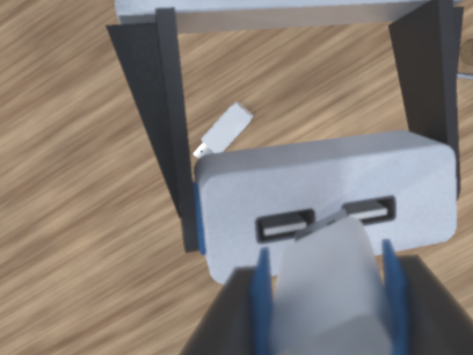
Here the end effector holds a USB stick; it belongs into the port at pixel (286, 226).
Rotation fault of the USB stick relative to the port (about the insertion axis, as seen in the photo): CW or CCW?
CCW

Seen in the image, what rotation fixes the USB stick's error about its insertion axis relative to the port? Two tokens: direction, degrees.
clockwise 22.7

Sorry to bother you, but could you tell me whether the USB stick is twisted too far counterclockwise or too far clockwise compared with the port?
Counterclockwise

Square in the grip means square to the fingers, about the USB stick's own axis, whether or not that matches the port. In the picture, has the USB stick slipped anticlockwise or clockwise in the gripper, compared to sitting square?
anticlockwise

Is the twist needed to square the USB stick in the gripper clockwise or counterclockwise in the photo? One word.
clockwise

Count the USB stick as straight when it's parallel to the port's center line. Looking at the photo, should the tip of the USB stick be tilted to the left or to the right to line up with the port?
To the left.

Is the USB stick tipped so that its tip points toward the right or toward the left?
Its tip points toward the right.

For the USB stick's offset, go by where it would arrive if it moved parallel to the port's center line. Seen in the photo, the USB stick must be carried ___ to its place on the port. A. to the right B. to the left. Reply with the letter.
B
